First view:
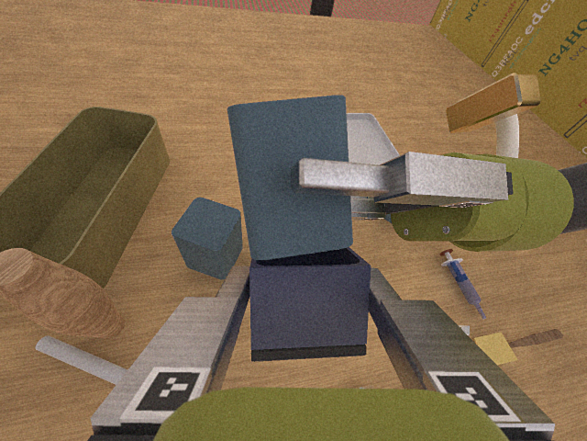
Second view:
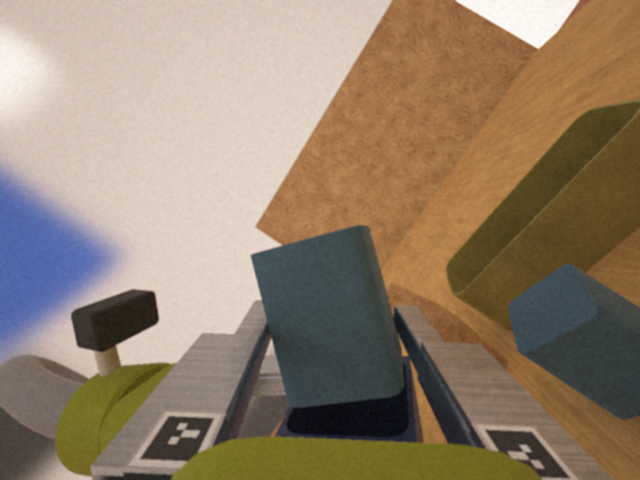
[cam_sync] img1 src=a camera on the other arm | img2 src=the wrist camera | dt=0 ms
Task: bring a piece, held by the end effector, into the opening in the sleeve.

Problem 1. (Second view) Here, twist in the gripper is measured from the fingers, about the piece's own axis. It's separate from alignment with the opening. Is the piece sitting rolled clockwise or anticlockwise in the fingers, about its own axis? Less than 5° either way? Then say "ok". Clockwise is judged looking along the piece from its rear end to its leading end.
clockwise
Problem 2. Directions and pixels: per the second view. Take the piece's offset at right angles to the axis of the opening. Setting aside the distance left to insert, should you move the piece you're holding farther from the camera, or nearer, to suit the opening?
Nearer
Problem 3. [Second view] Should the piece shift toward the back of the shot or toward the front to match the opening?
Toward the front
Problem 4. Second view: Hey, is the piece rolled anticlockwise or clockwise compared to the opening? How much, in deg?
anticlockwise, 1.8°
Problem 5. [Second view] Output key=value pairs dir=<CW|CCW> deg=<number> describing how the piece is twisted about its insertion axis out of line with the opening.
dir=CCW deg=1.8
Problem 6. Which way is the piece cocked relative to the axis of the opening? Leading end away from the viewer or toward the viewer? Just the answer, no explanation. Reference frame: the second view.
toward
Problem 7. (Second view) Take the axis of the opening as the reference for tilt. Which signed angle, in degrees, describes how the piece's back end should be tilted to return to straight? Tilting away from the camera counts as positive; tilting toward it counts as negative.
-8.5°
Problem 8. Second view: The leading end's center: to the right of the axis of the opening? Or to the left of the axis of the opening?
right
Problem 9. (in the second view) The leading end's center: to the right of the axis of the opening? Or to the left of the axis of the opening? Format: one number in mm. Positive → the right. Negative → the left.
1.4
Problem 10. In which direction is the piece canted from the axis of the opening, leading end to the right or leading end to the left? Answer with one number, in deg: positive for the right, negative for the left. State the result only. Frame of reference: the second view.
3.4
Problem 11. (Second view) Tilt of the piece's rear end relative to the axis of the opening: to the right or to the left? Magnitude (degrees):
left, 3.4°
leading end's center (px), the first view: (297, 238)
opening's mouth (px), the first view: (303, 250)
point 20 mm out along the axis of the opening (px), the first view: (304, 217)
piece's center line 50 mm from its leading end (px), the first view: (287, 152)
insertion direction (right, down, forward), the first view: [-0.01, 0.99, 0.15]
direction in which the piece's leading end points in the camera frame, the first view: [0.11, 0.96, 0.26]
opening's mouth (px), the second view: (351, 391)
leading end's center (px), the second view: (350, 372)
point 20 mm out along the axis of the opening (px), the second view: (343, 354)
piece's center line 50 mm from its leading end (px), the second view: (325, 279)
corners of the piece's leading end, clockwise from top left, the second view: (316, 357), (400, 344), (403, 395), (285, 409)
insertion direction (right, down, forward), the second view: [0.20, 0.97, 0.12]
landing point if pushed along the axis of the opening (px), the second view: (352, 386)
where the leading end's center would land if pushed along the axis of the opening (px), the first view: (297, 250)
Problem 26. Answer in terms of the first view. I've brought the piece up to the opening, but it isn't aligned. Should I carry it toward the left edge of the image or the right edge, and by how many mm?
The right edge, 4.0 mm
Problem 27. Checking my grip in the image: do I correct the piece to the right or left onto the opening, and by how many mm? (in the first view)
Right, 4.0 mm
